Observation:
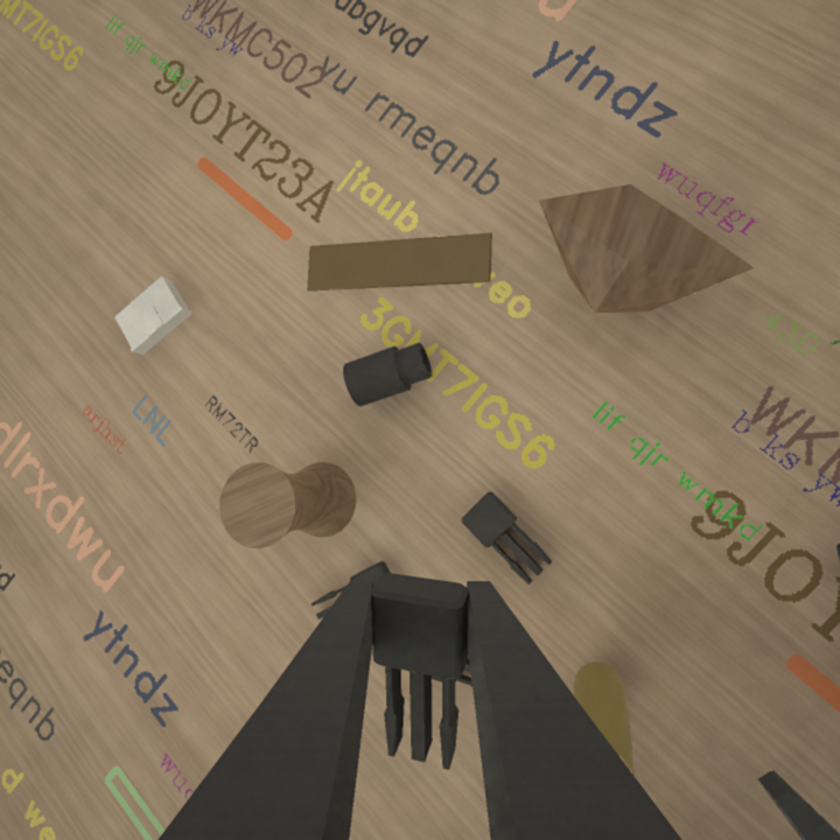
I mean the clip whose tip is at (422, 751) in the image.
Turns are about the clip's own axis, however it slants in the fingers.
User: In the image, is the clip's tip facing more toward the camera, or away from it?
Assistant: away

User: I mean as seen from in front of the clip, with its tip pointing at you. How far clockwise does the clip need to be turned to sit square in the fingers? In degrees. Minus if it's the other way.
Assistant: 17
